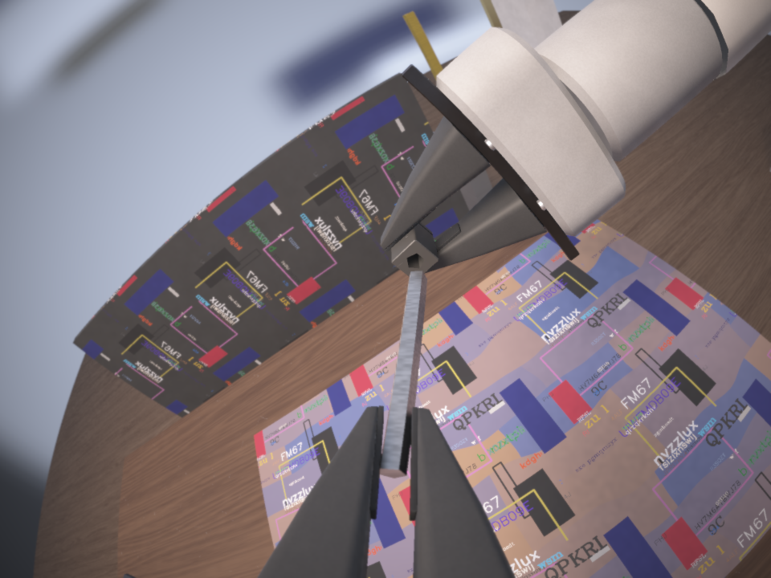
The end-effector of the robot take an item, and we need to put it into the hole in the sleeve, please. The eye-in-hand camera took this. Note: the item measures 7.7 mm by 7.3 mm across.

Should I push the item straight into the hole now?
No. Tilt the item's tail end 9 degrees to the right and 5 degrees toward the viewer, pivoting on its tip. Turn it 20 degrees anticlockwise, as seen from its tail end. Then slide it straight in.
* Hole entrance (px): (415, 261)
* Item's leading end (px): (417, 277)
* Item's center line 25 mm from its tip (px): (412, 322)
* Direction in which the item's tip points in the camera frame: [0.14, -0.66, 0.74]
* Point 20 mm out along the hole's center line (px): (418, 288)
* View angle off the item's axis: 39 degrees
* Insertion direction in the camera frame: [0.00, -0.58, 0.81]
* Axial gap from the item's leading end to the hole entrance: 12.4 mm
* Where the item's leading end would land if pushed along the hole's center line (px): (415, 261)
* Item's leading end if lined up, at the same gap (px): (417, 277)
